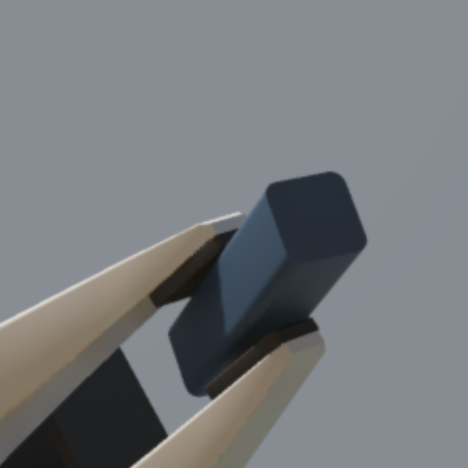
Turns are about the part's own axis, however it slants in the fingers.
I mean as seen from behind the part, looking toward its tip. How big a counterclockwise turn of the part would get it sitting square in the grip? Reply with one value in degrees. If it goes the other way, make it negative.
-14
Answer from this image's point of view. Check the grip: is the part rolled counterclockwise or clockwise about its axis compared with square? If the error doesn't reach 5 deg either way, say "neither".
clockwise
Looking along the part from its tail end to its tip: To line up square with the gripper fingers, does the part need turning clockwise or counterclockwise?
clockwise
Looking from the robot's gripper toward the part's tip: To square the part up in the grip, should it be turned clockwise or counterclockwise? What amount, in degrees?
clockwise, 14 deg
